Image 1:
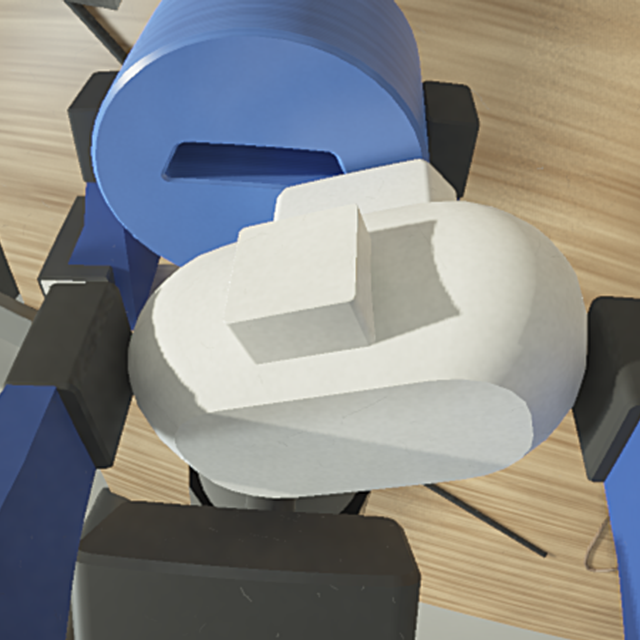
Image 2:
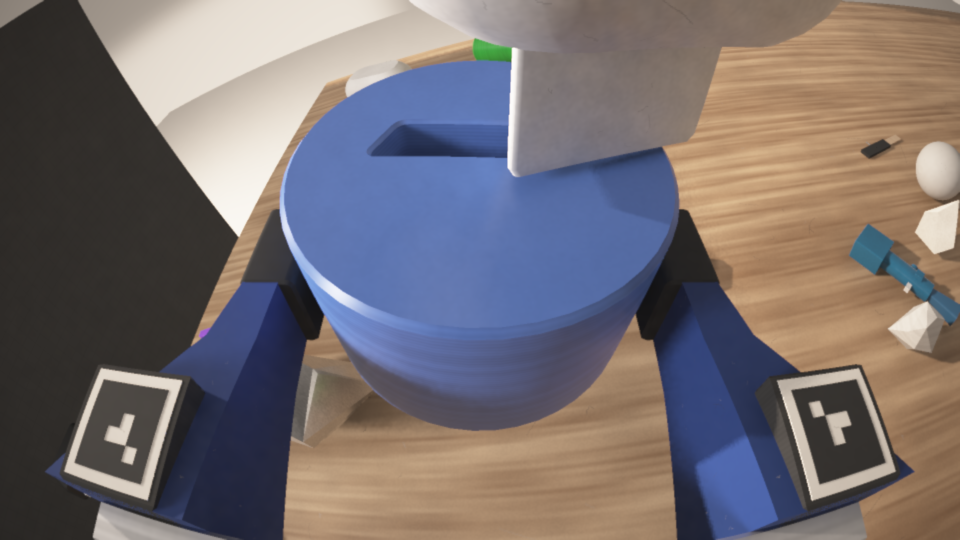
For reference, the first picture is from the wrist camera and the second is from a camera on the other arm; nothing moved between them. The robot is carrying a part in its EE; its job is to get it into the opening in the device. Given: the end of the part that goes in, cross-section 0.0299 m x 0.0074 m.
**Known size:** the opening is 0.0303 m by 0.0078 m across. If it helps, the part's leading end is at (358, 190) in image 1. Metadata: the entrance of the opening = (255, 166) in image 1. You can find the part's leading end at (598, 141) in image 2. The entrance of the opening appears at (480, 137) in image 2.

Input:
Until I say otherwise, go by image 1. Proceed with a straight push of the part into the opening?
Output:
No. Tilt the part's back end 2° to the far side, pivoting on its tip. Roll it 23° clockwise, as seen from its back end. Shift the part 16.5 mm left and 1.2 mm to the near side. Then guide it straight in.
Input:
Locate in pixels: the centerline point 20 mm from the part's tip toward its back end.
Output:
(355, 282)
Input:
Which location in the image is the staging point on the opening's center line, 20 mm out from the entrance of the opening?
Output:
(237, 259)
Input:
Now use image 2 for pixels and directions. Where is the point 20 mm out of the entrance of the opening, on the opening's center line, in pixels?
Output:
(479, 3)
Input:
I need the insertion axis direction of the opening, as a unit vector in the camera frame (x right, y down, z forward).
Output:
[0.00, 0.59, 0.81]
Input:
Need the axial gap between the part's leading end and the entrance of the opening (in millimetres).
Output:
1.5 mm
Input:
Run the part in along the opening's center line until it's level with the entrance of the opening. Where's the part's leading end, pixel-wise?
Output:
(597, 150)
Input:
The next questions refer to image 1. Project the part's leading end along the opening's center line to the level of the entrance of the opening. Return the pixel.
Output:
(358, 183)
